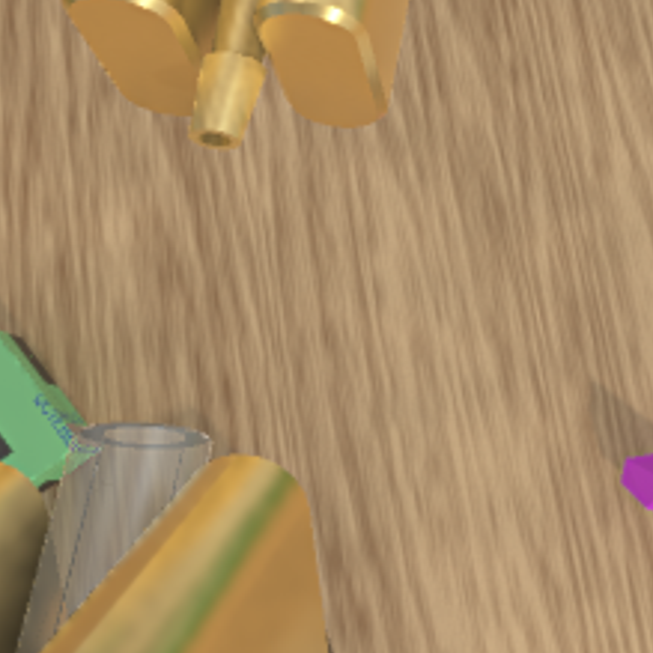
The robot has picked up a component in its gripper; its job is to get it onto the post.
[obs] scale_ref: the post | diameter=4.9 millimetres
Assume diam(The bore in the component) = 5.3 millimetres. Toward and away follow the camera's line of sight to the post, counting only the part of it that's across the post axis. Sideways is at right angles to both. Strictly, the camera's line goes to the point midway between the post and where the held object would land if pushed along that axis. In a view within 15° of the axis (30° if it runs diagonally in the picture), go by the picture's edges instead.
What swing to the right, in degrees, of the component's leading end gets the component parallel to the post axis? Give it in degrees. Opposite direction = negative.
2.0
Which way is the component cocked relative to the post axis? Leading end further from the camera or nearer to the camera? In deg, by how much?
1.2° further
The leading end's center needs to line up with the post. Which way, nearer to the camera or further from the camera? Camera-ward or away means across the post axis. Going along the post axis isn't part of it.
Nearer
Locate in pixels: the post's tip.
x=214, y=139
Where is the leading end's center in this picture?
x=145, y=435
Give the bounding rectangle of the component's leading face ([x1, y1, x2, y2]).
[74, 421, 213, 449]
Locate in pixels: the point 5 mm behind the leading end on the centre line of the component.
x=128, y=509
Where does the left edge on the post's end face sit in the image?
x=188, y=134
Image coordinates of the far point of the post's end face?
x=212, y=148
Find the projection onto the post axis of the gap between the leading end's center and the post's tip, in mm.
22.6
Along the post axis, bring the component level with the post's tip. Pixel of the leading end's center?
x=221, y=152
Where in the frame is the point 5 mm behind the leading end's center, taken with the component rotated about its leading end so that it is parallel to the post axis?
x=125, y=509
